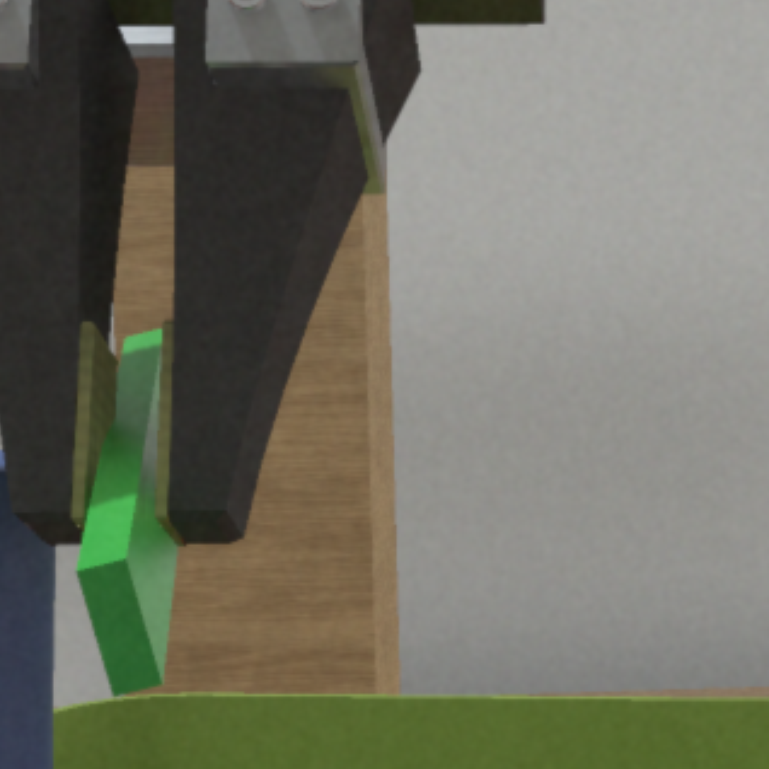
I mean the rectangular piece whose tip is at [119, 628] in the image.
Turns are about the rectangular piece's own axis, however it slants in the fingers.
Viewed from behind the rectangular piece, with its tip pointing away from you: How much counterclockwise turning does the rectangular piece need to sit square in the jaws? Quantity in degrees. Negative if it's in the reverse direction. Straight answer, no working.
12

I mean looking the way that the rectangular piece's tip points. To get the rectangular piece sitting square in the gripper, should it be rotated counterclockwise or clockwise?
counterclockwise

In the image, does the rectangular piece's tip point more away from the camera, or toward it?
toward

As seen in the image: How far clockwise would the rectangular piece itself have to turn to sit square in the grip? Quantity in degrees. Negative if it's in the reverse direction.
12
